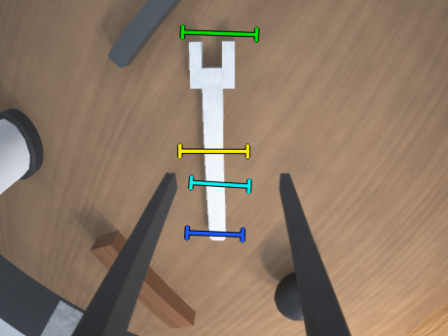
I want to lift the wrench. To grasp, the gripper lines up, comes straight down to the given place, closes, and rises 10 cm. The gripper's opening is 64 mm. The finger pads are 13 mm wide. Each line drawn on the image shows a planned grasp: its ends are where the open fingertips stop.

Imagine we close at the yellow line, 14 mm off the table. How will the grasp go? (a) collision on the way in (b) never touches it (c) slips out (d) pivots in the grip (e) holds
b
